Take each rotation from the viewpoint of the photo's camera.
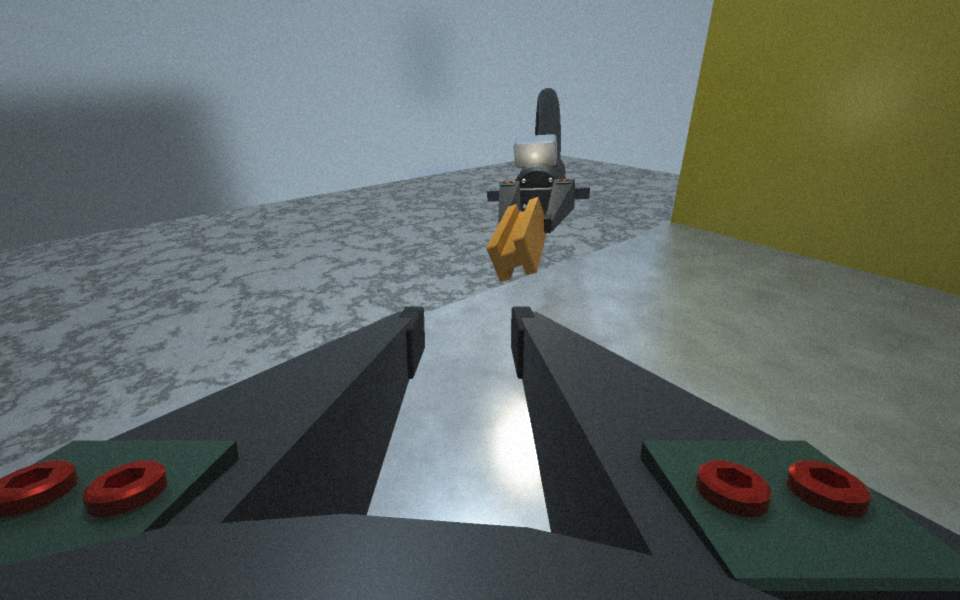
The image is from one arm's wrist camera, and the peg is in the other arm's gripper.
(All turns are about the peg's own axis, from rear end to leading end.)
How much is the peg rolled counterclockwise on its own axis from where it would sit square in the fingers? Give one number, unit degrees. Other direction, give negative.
17
